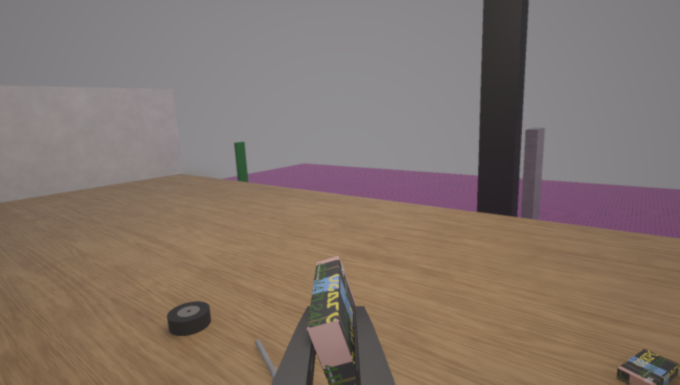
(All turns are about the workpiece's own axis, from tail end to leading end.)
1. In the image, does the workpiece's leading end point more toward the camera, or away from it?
Away
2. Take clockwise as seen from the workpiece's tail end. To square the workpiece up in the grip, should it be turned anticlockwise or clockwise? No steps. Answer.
Clockwise
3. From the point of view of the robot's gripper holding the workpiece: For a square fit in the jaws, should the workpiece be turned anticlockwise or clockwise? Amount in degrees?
Clockwise, 18°
